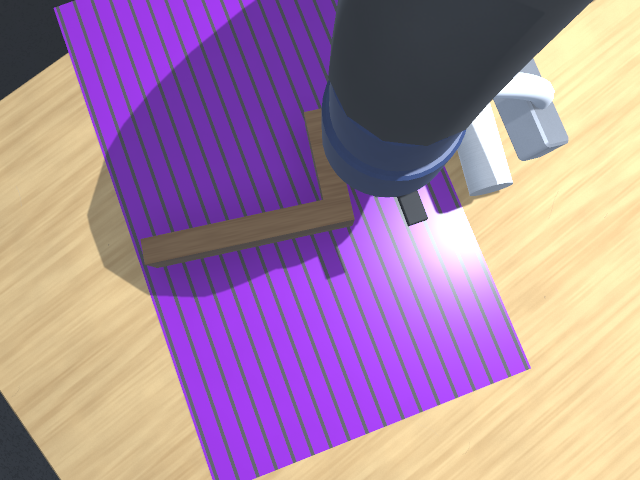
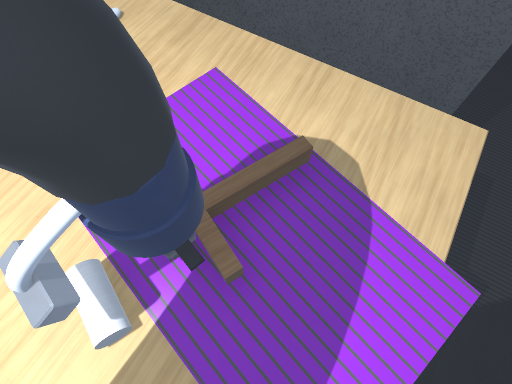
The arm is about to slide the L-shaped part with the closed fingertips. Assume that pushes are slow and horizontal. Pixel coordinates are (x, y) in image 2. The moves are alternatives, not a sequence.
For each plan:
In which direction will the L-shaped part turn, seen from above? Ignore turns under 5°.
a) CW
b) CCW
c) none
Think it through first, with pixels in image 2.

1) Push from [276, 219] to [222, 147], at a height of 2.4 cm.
Center of mass: [240, 200]
Looking along the push, its line passes 1.7 cm right of the center of mass.
Pushing on the right turns it counterclockwise.
Answer: b

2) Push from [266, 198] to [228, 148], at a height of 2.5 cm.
Center of mass: [240, 200]
Looking along the push, its line passes 2.2 cm right of the center of mass.
Pushing on the right turns it counterclockwise.
Answer: b

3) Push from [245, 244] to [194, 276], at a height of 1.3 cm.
Center of mass: [240, 200]
Looking along the push, its line passes 4.5 cm left of the center of mass.
Pushing on the left turns it clockwise.
Answer: a
